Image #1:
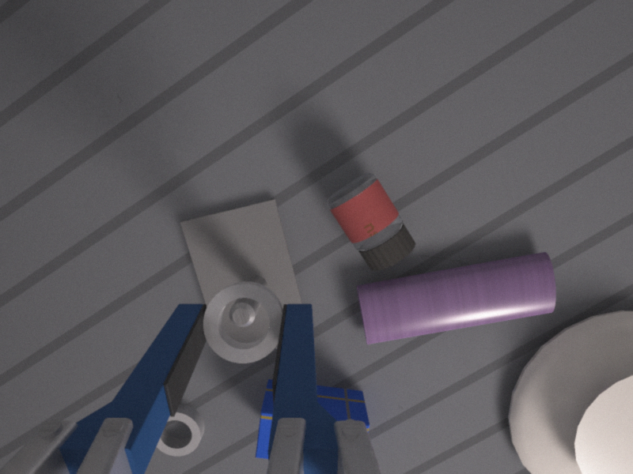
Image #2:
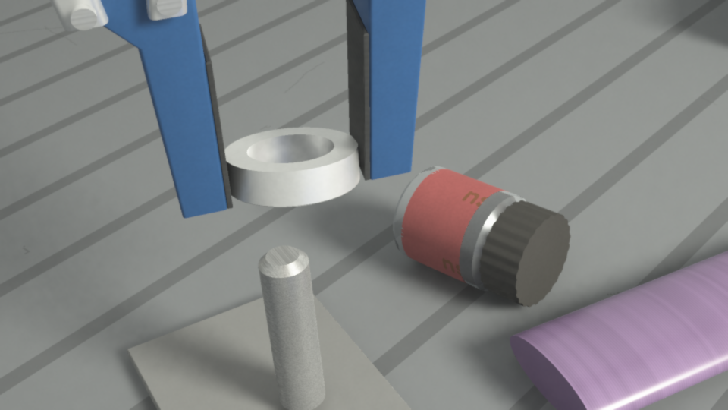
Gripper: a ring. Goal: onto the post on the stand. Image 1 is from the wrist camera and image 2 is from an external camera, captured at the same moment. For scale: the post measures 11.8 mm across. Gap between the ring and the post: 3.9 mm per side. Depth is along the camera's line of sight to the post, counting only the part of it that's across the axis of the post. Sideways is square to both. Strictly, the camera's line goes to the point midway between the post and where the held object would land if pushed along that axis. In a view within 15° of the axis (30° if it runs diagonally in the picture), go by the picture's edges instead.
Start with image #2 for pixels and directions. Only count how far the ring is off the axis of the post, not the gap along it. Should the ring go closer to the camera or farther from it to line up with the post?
Closer

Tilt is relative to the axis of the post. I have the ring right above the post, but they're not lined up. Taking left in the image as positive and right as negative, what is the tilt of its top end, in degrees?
-2°

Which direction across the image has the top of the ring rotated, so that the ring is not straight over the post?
Right

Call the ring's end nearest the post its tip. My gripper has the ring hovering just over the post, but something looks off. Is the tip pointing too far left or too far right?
Too far left.

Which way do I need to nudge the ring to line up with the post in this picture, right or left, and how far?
Left, 4.8 mm

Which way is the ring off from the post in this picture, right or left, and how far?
Right, 4.8 mm

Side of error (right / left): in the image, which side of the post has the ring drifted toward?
Right

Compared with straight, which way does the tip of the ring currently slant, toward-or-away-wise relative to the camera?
Toward the camera
